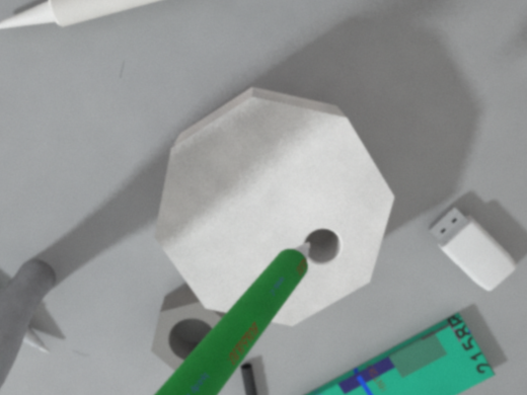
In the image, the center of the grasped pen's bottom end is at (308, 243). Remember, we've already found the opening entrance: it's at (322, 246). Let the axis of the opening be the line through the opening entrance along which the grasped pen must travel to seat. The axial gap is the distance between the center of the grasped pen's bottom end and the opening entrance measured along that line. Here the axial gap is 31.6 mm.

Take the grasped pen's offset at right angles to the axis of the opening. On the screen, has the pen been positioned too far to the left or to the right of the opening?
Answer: It has been positioned too far to the left.

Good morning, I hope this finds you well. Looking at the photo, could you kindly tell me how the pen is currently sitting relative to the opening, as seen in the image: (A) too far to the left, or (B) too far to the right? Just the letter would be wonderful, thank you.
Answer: A

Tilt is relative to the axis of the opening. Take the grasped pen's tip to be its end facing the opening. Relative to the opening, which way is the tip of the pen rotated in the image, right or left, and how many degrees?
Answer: Right, 20.9 degrees

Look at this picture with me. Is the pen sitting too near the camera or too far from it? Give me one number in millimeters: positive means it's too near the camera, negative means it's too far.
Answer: +14 mm
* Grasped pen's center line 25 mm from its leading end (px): (284, 273)
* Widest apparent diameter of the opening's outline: 37 px
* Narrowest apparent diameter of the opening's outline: 34 px
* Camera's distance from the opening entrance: 25.3 cm
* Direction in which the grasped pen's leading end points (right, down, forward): [0.36, -0.30, 0.88]
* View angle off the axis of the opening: 20.6°
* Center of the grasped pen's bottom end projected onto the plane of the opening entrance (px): (301, 215)
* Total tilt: 21.1°
